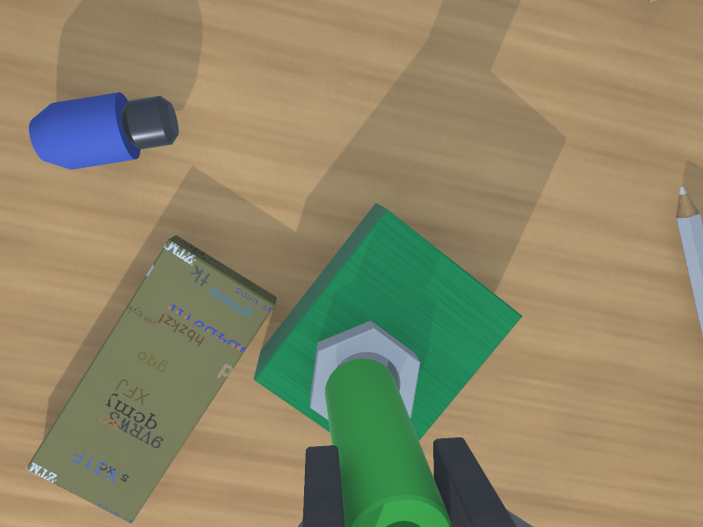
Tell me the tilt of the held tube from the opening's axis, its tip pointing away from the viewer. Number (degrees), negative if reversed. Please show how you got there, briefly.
Tip at x=360, y=391
50 mm back along its center line: x=393, y=516
If it were straight, that would be at x=384, y=491
The difference has a component of 27.7 px away from the viewer
At about 4.5 px/mm, that's 27.7 / 4.5 = 6.2 mm
Its tail end leans asin(6.2 / 50) = 7° that way, so its tip points toward the viewer
Final answer: -7
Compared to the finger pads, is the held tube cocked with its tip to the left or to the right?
Left
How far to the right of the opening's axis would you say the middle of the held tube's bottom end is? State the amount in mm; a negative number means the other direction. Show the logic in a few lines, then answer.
Tip at x=360, y=391, opening at x=365, y=385
Gap along the axis ≈ 4.6 mm
Pushed straight in, it lands at x=359, y=384
Its miss has a component of 6.0 px to the left
Scale that way ≈ 3.38 px/mm
Offset = 6.0 / 3.38 = 1.8 mm
Final answer: -1.8
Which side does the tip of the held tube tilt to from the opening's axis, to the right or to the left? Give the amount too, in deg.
1° left
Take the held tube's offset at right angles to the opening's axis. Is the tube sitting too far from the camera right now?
No
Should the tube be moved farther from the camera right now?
Yes
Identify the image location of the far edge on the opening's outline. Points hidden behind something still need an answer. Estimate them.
x=373, y=417
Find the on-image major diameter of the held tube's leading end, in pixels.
72
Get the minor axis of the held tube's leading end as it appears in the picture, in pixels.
63
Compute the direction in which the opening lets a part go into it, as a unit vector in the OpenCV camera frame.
[-0.07, -0.17, 0.98]
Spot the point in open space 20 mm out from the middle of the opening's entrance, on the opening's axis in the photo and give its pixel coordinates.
x=373, y=415
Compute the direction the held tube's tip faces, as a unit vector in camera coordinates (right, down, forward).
[-0.11, -0.28, 0.95]
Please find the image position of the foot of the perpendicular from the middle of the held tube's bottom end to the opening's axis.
x=367, y=391
